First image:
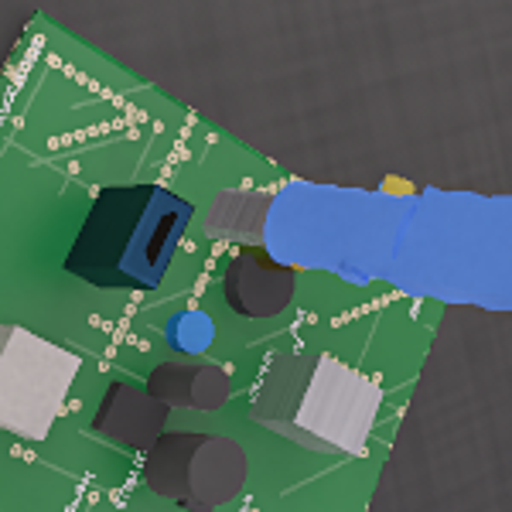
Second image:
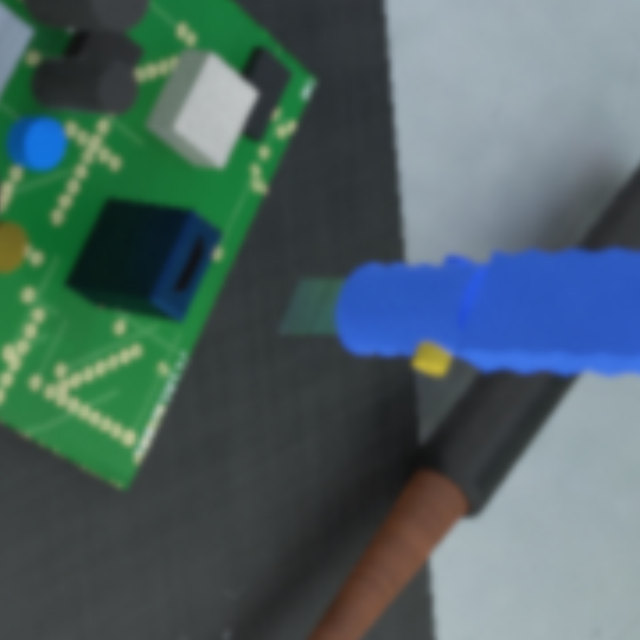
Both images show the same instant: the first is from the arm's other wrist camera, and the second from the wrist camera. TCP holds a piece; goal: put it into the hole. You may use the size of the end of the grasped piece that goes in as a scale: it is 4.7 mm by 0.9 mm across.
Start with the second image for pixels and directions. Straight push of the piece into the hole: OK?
No. Swing the piece's rear end 6° down in the image and 12° farther from the camera, pivoting on its tip. Move the piece 1.9 mm up in the image and 1.3 mm closer to the camera. Then slide it straight in.

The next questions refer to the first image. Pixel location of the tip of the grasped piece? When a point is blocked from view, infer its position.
(213, 210)

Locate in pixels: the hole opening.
(159, 236)

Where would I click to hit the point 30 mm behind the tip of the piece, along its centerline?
(497, 252)

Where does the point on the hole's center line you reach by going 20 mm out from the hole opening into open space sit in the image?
(292, 233)

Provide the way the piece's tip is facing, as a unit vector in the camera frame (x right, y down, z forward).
[-0.84, -0.07, 0.55]

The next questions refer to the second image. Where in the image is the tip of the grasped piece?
(293, 307)

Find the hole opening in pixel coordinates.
(191, 266)

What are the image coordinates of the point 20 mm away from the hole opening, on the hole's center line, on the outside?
(384, 297)

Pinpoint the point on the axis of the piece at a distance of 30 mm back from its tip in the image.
(566, 311)

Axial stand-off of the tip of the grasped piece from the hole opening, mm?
10.2 mm

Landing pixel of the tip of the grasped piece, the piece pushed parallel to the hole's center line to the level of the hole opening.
(198, 291)

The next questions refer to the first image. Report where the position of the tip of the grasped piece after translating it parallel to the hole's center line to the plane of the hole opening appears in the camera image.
(149, 212)
